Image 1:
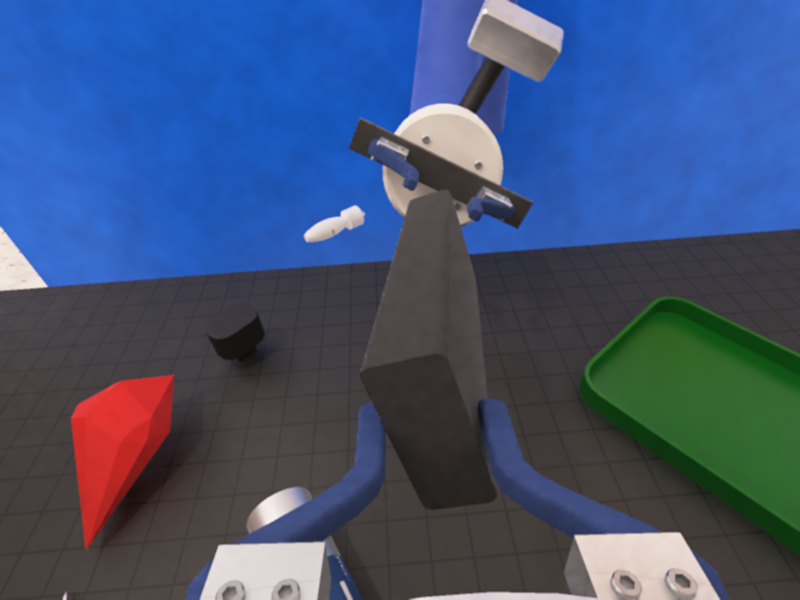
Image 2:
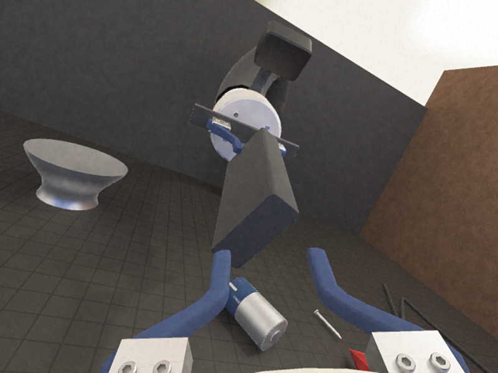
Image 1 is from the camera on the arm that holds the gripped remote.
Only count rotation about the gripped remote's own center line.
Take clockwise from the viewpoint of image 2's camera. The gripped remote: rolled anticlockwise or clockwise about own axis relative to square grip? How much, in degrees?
18.1 deg clockwise

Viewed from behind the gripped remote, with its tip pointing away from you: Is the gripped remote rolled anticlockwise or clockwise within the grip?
Anticlockwise

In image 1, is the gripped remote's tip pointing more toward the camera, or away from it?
Away

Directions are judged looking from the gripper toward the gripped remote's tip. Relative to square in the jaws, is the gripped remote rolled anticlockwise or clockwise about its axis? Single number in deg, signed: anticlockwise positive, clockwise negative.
18.1
